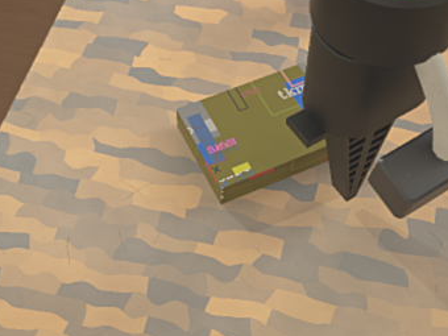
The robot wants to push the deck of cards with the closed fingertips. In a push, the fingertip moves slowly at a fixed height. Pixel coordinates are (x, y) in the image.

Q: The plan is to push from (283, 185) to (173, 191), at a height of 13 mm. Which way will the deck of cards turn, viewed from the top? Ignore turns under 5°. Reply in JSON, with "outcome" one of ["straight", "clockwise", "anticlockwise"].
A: {"outcome": "clockwise"}
